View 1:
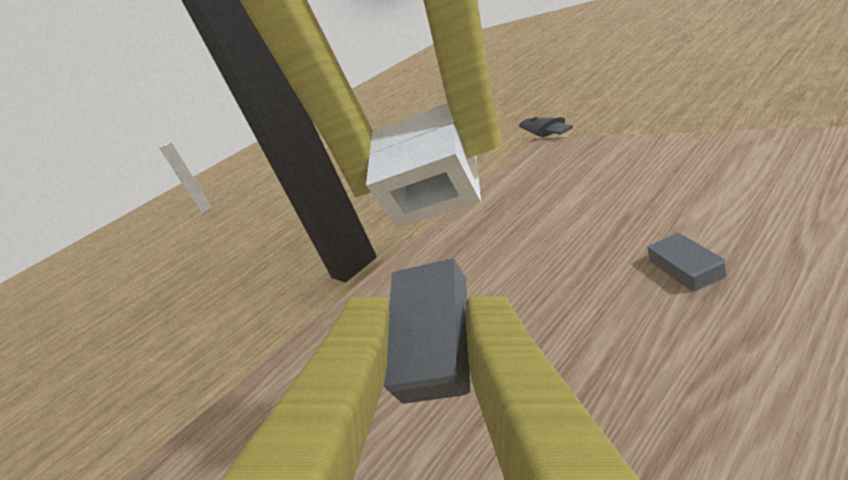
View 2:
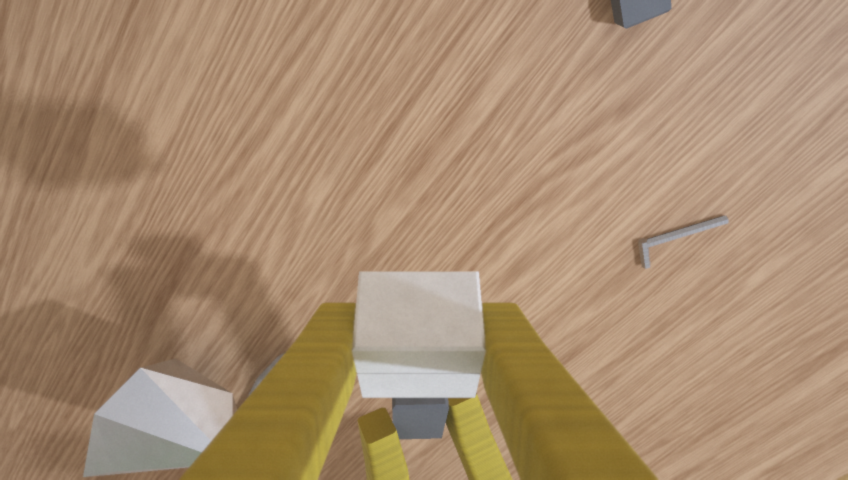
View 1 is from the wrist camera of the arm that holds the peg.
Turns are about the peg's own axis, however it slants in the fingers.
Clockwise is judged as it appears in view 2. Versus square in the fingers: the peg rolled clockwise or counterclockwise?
clockwise
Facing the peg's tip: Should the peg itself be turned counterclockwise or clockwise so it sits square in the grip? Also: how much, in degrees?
counterclockwise, 22°
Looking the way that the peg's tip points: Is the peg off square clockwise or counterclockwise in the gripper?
counterclockwise
